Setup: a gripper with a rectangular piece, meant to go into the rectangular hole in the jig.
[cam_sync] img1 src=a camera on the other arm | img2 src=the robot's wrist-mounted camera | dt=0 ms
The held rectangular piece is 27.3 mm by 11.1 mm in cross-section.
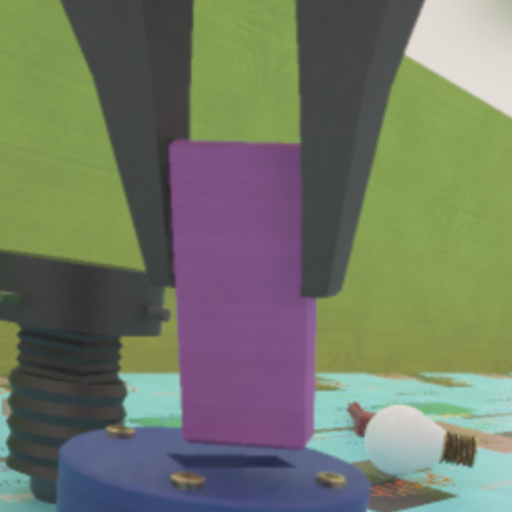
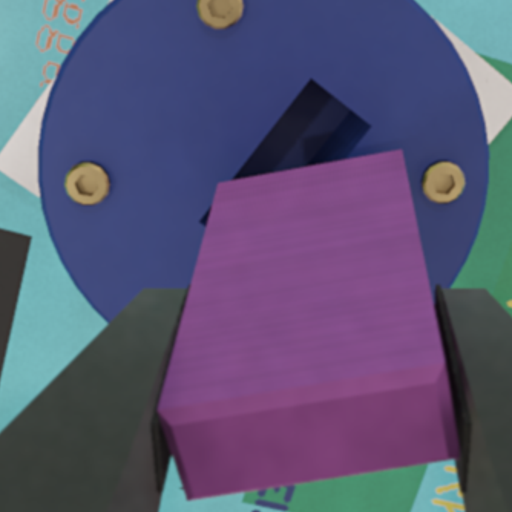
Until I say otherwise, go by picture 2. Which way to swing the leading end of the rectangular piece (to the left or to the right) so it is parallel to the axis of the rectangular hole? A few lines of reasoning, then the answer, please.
Leading end at (316, 197)
50 mm back along its center line: (312, 380)
If it were straight, that would be at (351, 327)
The difference has a component of 38.5 px to the left
At about 9.7 px/mm, that's 38.5 / 9.7 = 4.0 mm
Its tail end leans asin(4.0 / 50) = 5° that way, so its leading end points to the right
Final answer: left

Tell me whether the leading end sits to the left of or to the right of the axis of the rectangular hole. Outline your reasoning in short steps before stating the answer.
Leading end at (316, 197), rectangular hole at (284, 174)
Gap along the axis ≈ 5.8 mm
Pushed straight in, it lands at (314, 188)
Its miss has a component of 29.5 px to the right
Scale that way ≈ 6.49 px/mm
Offset = 29.5 / 6.49 = 4.5 mm
Final answer: right

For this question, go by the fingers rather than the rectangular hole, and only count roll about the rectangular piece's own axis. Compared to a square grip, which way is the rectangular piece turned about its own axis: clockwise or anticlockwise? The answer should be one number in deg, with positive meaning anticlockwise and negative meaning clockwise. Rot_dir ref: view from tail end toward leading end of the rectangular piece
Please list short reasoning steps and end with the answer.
Across its leading end, its midline runs from (235, 212) to (399, 182)
Square in the fingers, that would run from (233, 197) to (400, 197)
So it's rolled about 11° anticlockwise
Final answer: 11

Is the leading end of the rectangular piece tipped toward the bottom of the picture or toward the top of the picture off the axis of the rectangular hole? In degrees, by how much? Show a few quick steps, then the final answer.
Leading end at (316, 197)
50 mm back along its center line: (312, 380)
If it were straight, that would be at (351, 327)
The difference has a component of 54.1 px toward the bottom of the picture
At about 8.91 px/mm, that's 54.1 / 8.91 = 6.1 mm
Its tail end leans asin(6.1 / 50) = 7° that way, so its leading end points toward the top of the picture
Final answer: 7° up

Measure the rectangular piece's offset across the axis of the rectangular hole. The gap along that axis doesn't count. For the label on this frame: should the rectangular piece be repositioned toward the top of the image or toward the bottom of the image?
Top

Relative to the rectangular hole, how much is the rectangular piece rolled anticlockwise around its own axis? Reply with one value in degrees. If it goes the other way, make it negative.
-40

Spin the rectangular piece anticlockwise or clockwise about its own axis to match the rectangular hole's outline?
anticlockwise
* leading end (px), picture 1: (249, 441)
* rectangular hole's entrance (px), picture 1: (233, 461)
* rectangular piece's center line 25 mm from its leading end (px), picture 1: (248, 327)
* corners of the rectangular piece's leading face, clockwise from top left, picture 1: (189, 443), (201, 432), (308, 440), (300, 450)
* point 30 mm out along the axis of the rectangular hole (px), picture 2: (294, 232)
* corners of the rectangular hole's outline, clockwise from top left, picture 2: (310, 77), (372, 126), (259, 265), (198, 221)
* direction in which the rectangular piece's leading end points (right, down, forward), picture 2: [0.00, -0.44, 0.90]
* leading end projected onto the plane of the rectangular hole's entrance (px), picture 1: (246, 466)

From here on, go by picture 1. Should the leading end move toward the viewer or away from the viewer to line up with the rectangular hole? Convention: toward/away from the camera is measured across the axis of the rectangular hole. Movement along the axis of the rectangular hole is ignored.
away

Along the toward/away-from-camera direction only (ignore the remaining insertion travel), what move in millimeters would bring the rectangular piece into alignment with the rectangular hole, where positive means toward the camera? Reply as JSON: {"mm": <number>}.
{"mm": -3.9}

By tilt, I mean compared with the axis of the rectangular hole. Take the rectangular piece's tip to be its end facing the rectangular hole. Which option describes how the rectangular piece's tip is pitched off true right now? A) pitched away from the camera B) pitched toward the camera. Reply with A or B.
A

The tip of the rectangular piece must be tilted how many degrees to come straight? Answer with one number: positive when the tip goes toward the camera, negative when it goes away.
+4°
